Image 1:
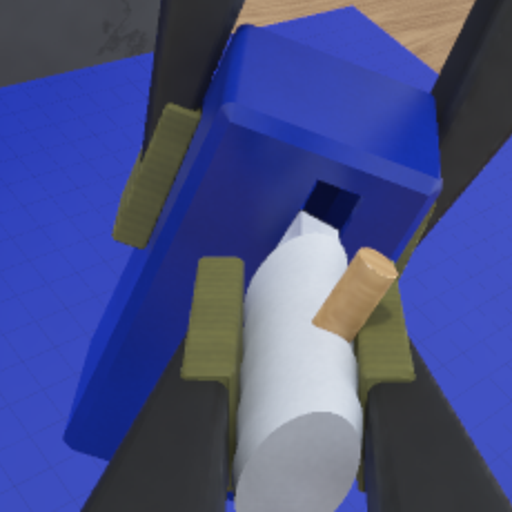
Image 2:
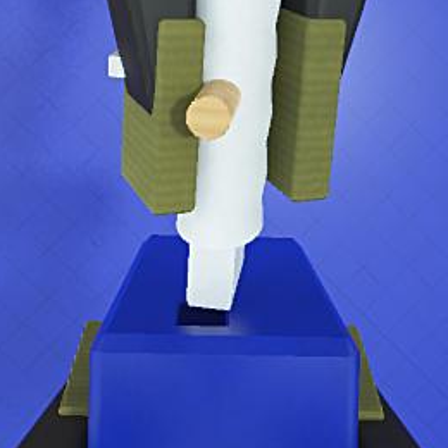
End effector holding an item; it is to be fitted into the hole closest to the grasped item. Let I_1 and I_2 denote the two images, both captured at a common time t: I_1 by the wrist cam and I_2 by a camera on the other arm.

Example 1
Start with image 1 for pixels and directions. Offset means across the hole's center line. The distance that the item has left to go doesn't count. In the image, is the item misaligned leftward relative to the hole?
Yes

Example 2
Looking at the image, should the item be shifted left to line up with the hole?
No

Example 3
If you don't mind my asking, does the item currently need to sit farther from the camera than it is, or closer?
closer

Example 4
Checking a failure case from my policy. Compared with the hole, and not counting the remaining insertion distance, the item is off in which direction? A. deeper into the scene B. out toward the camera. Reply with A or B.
A

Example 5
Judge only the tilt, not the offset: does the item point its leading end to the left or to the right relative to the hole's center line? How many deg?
Left, 3°

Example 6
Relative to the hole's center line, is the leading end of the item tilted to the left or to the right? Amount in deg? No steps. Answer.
Left, 3°

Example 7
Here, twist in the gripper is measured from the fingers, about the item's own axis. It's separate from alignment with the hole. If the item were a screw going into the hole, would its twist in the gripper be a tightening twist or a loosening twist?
It would be a tightening twist of 30 degrees.

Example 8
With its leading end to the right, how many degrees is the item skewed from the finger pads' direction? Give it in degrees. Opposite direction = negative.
0

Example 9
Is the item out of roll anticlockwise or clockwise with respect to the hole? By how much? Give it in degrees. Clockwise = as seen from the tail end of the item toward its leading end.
Clockwise, 8°

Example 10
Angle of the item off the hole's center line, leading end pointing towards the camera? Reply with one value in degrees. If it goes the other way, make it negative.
-15
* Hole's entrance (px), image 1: (320, 224)
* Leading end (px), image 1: (295, 253)
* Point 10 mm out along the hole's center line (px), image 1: (316, 278)
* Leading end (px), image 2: (215, 287)
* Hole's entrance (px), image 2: (201, 311)
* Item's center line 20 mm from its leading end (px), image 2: (225, 146)
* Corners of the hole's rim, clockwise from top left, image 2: (180, 299), (225, 300), (226, 325), (175, 324)
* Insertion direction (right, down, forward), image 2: [-0.03, 1.00, 0.03]
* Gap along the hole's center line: 2.2 mm
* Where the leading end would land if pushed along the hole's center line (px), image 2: (215, 303)
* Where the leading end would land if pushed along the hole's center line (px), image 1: (296, 241)

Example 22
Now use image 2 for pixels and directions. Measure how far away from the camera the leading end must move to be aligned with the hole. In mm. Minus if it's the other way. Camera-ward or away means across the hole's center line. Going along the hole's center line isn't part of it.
-4.3
